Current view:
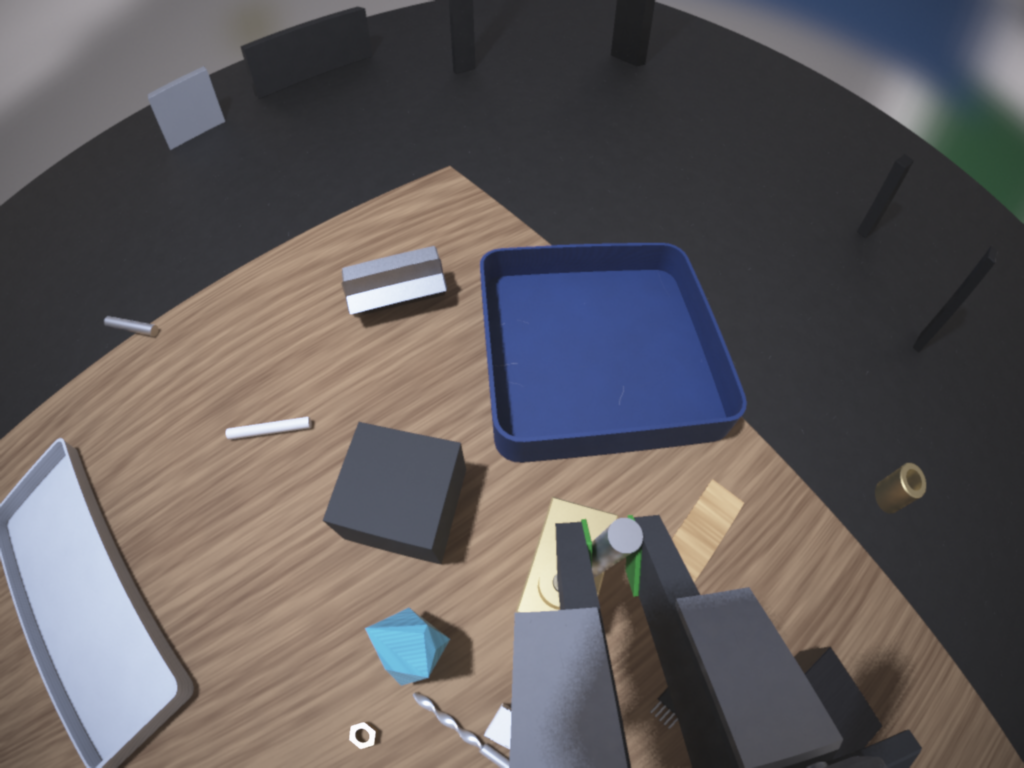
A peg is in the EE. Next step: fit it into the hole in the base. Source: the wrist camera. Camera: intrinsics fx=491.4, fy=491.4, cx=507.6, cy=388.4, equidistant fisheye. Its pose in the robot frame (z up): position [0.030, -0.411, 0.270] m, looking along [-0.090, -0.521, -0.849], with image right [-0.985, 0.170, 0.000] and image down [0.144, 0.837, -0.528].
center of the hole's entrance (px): (564, 582)
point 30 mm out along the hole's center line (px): (574, 568)
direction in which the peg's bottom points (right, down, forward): [-0.11, 0.52, 0.84]
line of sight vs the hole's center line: 11 degrees
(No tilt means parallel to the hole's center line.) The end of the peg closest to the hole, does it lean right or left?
It leans left.
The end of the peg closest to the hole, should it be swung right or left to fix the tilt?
It should be swung right.
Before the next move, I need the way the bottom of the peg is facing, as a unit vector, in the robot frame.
[0.11, -0.02, -0.99]
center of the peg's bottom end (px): (565, 581)
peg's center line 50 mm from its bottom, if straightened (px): (582, 555)
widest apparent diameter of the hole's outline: 25 px
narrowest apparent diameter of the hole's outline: 24 px
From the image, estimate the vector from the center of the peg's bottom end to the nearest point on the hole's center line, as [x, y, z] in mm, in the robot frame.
[0.0, 0.0, 0.0]
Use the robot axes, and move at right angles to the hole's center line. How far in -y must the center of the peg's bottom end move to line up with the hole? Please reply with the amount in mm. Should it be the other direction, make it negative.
0.0
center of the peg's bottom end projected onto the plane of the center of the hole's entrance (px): (564, 582)
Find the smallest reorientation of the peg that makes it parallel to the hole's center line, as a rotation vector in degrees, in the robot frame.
[1, 6, 0]
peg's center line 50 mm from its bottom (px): (600, 555)
